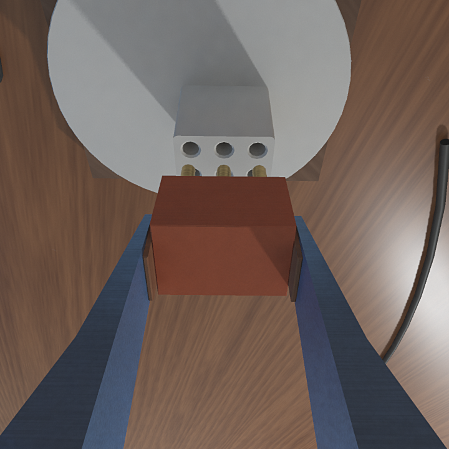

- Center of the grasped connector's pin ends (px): (223, 186)
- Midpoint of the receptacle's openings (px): (223, 163)
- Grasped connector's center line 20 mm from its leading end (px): (223, 219)
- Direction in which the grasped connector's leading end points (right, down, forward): [0.00, -0.59, 0.81]
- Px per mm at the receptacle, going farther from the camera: 2.1
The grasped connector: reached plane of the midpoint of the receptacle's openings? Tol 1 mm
No
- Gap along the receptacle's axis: 12.7 mm
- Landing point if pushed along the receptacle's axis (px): (223, 162)
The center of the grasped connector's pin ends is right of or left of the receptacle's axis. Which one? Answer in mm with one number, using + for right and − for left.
0.0
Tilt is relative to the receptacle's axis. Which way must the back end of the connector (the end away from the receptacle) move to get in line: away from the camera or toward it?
Away from the camera
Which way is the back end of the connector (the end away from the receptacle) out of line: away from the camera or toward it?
Toward it
